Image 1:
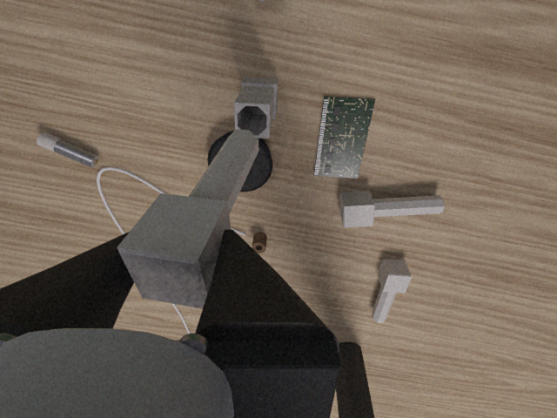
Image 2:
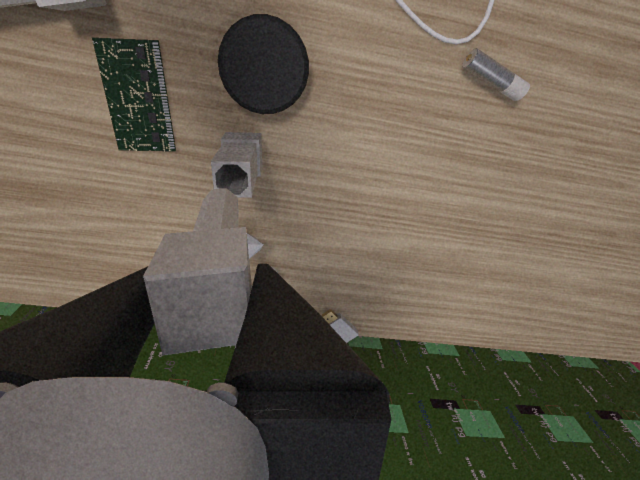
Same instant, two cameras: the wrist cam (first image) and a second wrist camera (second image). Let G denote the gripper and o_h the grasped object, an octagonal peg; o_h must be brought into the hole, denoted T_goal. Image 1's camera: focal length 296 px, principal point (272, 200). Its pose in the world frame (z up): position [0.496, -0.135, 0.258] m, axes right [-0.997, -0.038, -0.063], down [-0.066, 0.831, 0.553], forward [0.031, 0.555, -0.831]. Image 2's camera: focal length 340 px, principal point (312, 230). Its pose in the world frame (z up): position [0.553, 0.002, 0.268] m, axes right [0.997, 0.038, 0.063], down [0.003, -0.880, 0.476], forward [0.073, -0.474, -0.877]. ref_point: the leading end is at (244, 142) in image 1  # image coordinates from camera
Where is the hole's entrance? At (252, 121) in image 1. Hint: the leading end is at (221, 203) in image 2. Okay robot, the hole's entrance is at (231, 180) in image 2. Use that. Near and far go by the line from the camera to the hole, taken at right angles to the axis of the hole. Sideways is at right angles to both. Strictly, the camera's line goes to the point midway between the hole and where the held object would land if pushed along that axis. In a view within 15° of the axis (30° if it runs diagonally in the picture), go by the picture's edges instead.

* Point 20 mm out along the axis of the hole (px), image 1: (247, 132)
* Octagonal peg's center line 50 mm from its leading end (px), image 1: (213, 198)
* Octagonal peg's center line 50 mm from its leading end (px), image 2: (214, 245)
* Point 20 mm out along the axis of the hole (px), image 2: (226, 192)
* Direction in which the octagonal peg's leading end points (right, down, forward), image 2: [-0.19, -0.38, 0.90]
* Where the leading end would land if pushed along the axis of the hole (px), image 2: (231, 179)
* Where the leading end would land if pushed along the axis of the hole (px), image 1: (252, 121)
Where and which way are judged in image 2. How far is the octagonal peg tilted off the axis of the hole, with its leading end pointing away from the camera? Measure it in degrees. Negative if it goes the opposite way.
8.1
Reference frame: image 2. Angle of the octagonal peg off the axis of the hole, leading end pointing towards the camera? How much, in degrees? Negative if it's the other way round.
-8.1
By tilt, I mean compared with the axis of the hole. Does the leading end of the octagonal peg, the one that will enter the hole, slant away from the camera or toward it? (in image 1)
toward
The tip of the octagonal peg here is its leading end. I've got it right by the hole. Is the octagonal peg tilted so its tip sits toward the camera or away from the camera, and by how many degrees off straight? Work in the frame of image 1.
Tip toward the camera, 7.7°
